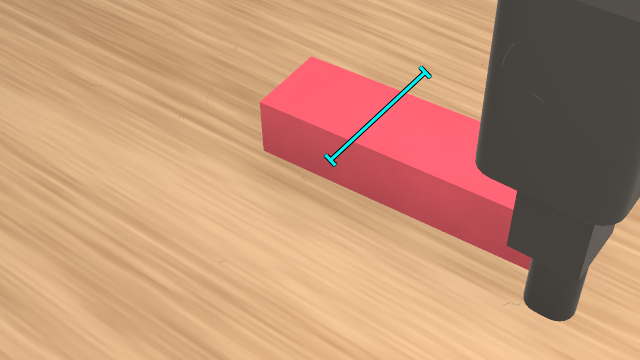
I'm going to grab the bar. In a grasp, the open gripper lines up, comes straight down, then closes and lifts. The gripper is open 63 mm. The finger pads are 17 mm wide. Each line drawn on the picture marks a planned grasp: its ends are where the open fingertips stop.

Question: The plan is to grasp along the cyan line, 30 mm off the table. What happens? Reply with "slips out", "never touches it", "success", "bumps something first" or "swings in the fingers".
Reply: never touches it
